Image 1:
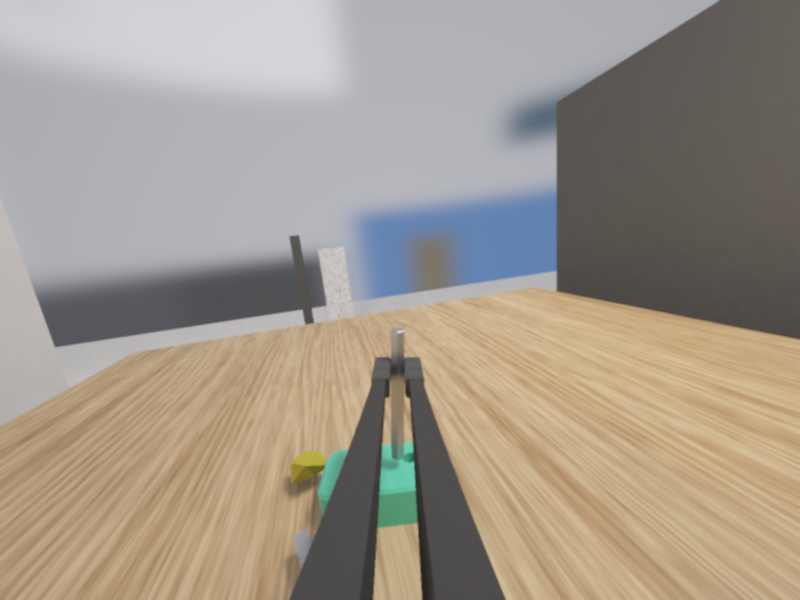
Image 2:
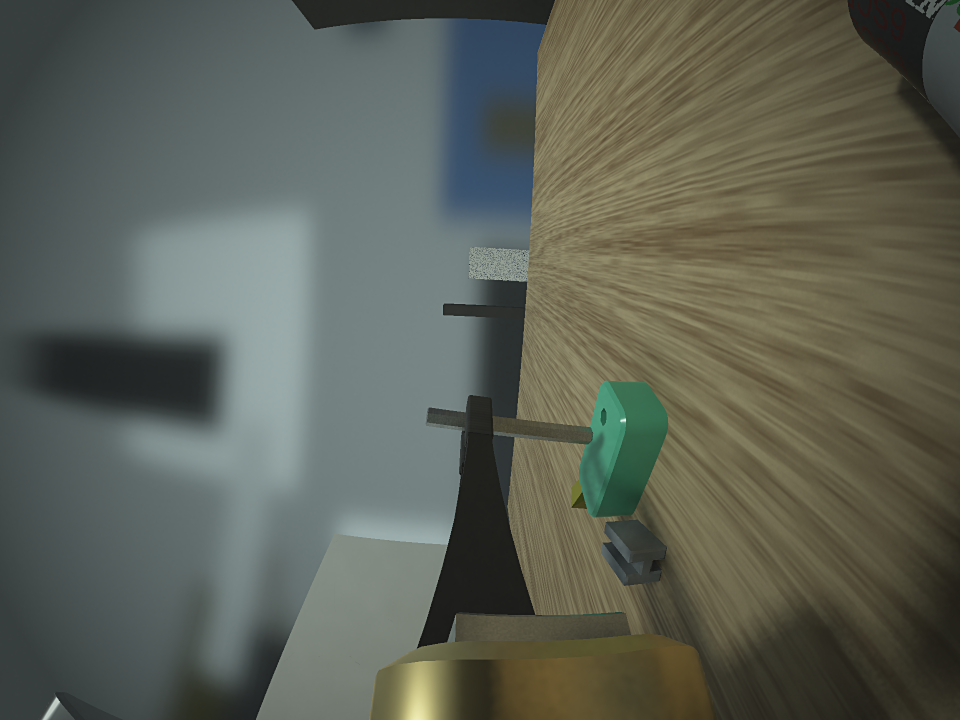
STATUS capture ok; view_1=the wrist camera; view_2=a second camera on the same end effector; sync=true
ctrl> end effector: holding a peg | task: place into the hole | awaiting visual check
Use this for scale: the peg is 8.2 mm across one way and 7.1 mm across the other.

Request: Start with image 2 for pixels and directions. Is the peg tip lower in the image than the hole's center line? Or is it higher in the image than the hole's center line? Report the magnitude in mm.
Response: lower, 8.9 mm
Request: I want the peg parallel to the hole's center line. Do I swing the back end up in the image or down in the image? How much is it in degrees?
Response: down, 5 degrees
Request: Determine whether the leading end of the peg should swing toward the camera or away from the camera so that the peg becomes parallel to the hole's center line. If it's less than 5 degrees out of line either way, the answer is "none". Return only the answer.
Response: none
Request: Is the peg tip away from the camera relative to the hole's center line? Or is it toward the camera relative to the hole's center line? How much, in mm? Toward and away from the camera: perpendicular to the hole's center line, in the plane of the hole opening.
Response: toward, 0.8 mm
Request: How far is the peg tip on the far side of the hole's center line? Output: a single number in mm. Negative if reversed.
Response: -0.8
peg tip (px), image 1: [397, 456]
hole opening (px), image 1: [409, 457]
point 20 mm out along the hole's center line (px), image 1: [406, 427]
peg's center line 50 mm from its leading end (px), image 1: [397, 374]
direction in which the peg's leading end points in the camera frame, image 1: [0.00, 0.98, 0.20]
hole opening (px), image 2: [603, 417]
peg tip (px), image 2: [590, 436]
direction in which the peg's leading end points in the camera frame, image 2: [0.99, 0.14, 0.08]
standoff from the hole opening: 6.6 mm
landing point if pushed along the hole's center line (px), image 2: [603, 436]
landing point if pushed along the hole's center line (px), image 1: [398, 466]
